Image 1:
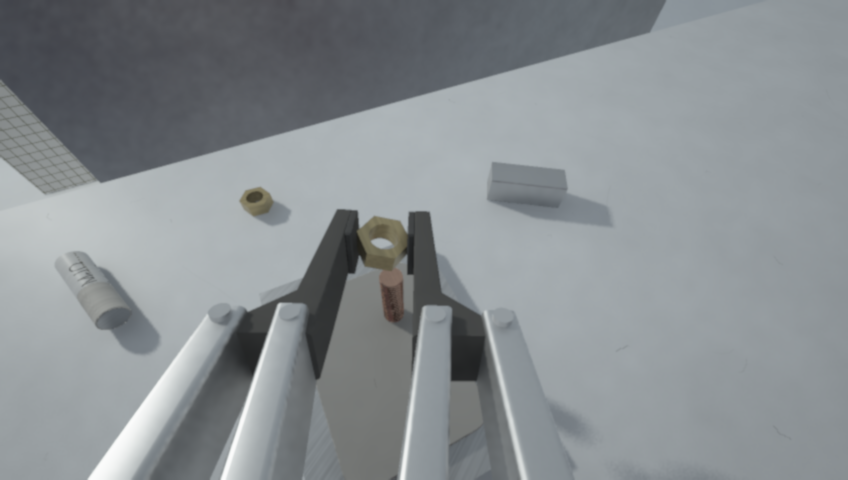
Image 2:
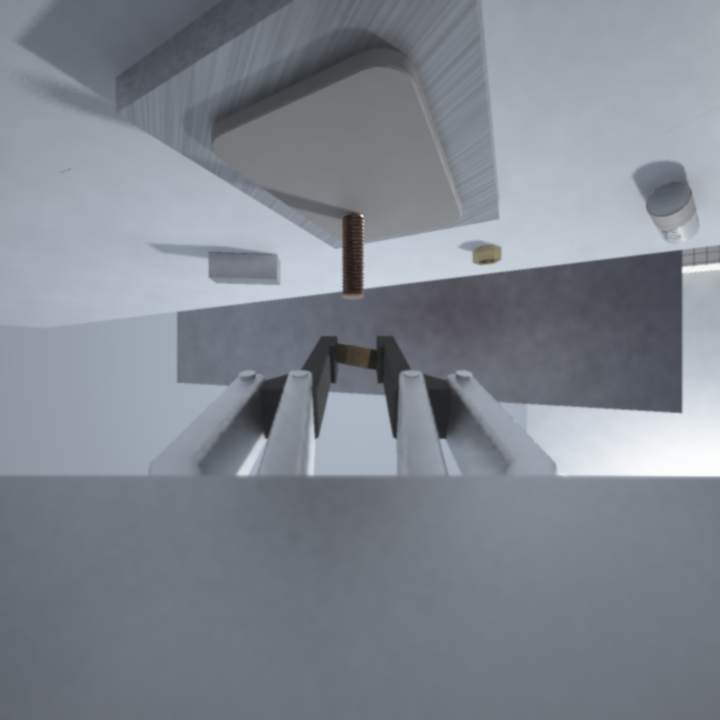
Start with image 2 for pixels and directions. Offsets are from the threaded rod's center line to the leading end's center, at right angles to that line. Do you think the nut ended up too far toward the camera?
Yes
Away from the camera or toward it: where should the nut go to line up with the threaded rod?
Away from it
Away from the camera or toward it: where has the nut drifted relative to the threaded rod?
Toward it
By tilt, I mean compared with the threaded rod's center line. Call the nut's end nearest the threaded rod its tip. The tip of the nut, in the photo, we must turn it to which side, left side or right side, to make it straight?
left
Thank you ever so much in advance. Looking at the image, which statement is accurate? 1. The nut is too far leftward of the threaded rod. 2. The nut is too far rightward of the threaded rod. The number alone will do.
2
